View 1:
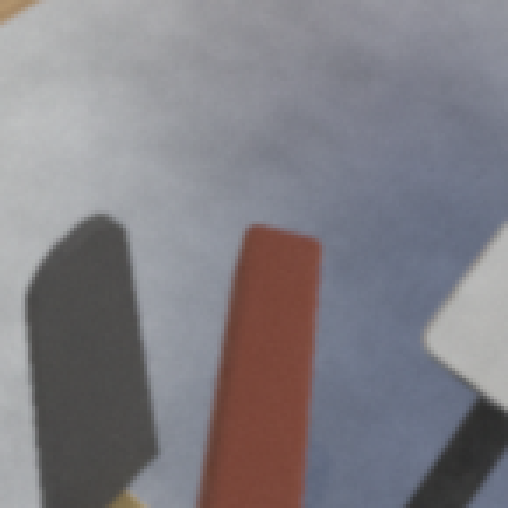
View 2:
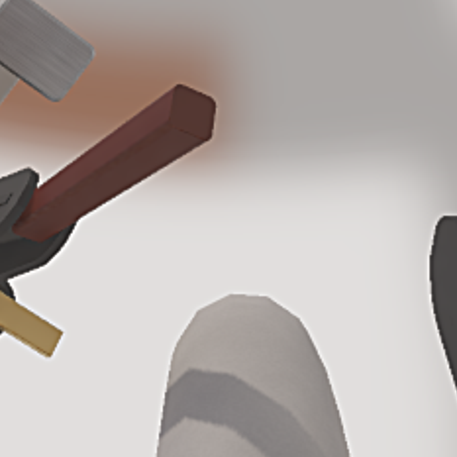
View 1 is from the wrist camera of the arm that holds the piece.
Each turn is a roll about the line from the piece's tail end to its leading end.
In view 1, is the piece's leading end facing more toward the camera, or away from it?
Away
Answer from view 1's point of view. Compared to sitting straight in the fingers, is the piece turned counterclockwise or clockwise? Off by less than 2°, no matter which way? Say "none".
Clockwise
